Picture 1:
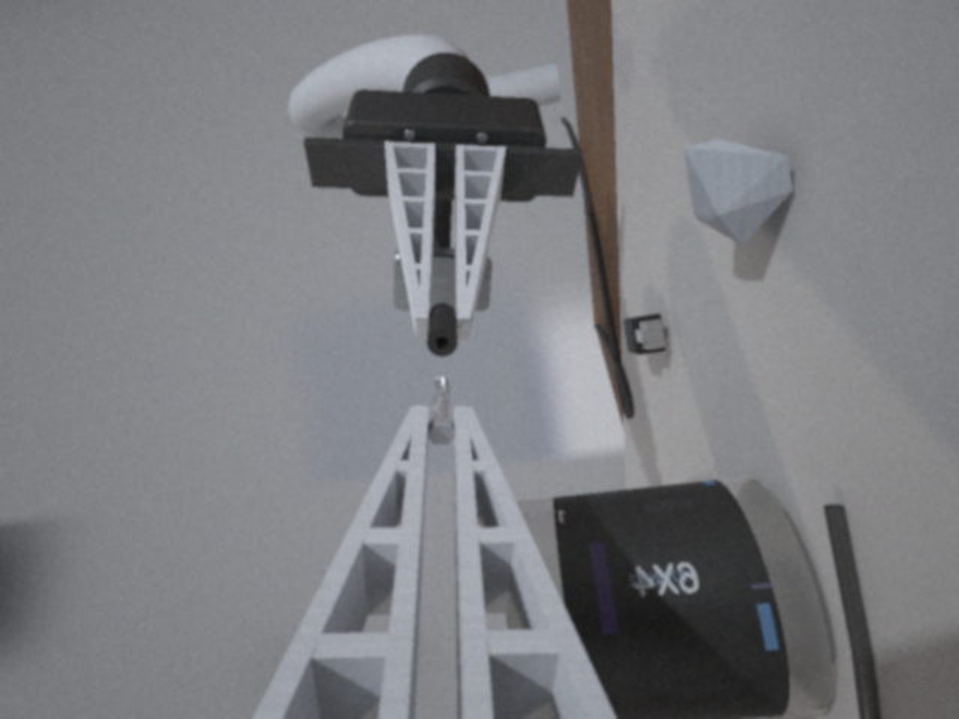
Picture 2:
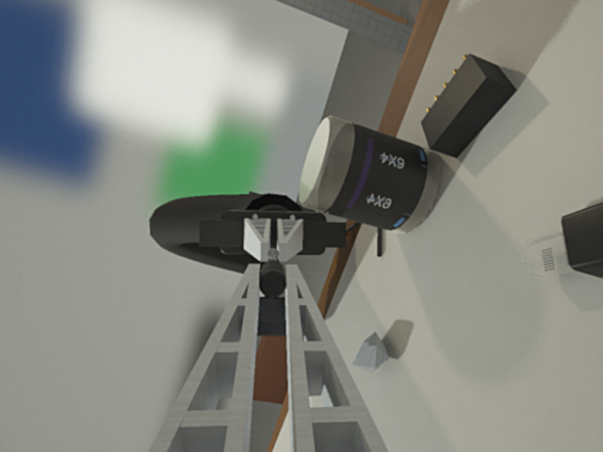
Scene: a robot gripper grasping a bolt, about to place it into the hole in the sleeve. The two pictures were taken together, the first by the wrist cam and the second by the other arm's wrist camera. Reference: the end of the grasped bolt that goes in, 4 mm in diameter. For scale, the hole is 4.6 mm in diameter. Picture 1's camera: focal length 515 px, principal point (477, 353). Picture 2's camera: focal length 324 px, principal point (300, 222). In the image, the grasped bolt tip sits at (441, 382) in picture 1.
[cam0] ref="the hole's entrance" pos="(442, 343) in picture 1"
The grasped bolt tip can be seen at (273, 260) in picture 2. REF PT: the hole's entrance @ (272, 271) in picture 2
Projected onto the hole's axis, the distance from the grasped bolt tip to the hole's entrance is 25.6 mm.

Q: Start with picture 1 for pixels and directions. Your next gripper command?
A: It's lined up and straight, so guide it straight in.
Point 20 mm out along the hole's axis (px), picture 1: (441, 372)
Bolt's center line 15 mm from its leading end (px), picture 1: (441, 412)
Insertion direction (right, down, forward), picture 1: [-0.05, -0.45, 0.89]
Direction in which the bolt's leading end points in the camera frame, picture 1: [-0.06, -0.45, 0.89]
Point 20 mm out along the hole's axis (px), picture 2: (273, 262)
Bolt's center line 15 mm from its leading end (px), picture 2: (273, 256)
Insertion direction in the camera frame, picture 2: [0.08, 0.06, -1.00]
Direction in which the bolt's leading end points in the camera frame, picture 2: [0.07, 0.06, -1.00]
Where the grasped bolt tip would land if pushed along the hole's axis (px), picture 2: (272, 271)
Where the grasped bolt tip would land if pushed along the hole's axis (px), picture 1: (442, 343)
